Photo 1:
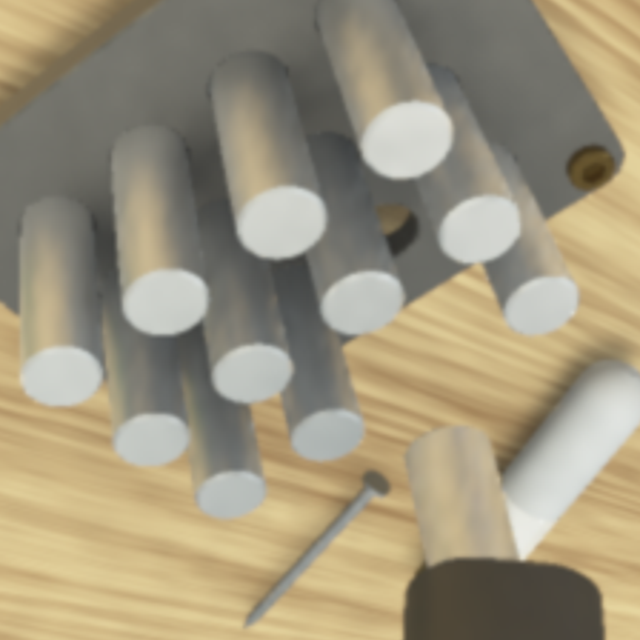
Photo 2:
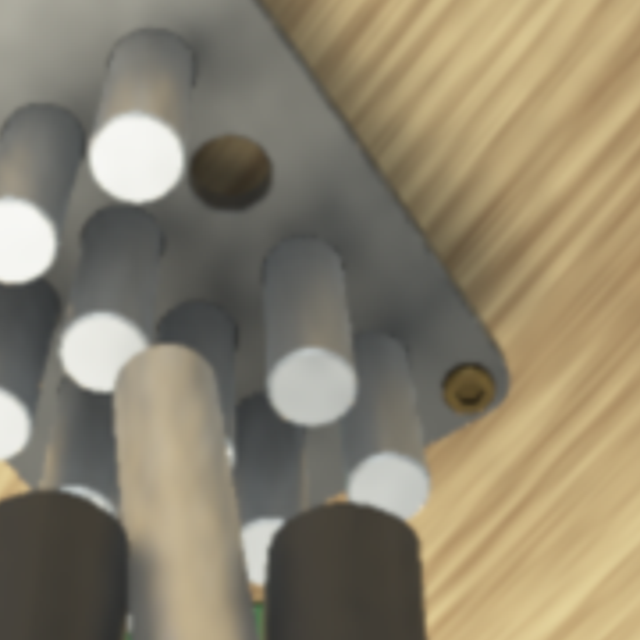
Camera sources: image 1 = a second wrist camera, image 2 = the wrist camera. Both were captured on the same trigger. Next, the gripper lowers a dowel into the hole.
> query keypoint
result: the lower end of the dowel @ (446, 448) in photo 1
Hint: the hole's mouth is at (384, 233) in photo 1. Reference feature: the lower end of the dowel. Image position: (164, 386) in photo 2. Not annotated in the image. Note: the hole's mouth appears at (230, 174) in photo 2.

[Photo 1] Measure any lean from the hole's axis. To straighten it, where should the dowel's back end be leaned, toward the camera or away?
It should be leaned toward the camera.
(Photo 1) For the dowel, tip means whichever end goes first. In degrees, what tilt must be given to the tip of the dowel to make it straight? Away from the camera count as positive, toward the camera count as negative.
+5°
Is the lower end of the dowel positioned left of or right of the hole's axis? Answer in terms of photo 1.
left
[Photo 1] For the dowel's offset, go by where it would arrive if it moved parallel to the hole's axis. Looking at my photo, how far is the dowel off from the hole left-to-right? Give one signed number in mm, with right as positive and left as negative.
-1.2 mm
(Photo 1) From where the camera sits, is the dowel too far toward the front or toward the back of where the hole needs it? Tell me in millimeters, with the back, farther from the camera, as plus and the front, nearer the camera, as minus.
-6.4 mm
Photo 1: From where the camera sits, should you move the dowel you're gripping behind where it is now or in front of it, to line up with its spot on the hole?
Behind
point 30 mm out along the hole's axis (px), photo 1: (438, 390)
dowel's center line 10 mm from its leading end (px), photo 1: (465, 527)
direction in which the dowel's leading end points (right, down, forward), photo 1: [-0.21, -0.82, 0.54]
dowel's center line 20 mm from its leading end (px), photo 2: (180, 521)
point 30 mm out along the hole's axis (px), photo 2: (228, 290)
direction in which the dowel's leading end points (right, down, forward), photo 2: [-0.07, -0.60, 0.80]
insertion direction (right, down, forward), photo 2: [0.04, -0.56, 0.83]
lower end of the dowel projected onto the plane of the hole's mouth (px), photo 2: (181, 197)
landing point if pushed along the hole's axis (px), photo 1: (364, 202)
